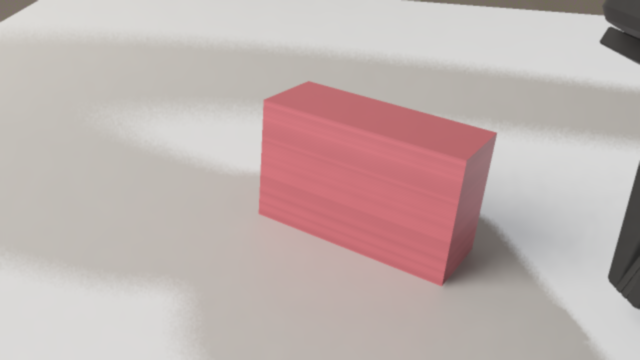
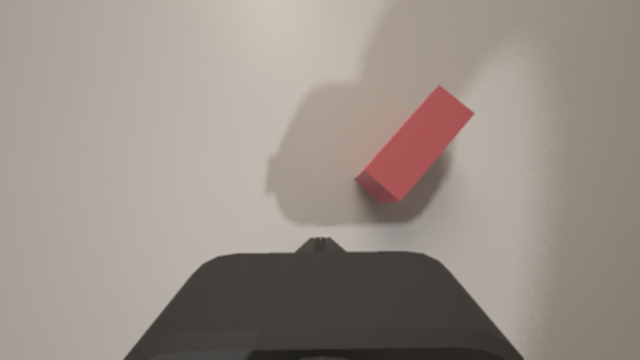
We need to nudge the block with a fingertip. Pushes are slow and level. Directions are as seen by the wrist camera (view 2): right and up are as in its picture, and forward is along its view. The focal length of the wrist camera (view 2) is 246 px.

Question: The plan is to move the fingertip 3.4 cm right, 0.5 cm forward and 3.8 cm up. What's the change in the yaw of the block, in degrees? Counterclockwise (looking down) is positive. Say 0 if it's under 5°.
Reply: 0
